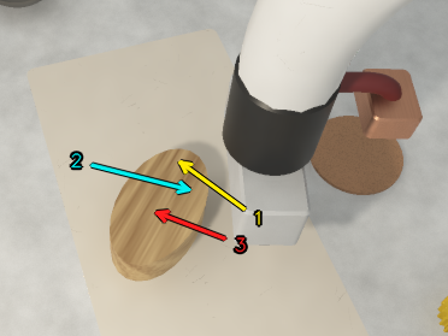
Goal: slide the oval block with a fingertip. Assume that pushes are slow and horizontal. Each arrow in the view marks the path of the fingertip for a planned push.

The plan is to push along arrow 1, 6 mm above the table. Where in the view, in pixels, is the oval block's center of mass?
(159, 213)

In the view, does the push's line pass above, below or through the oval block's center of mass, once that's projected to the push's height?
Above it

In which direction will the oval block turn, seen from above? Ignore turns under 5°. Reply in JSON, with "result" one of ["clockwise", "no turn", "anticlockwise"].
{"result": "anticlockwise"}
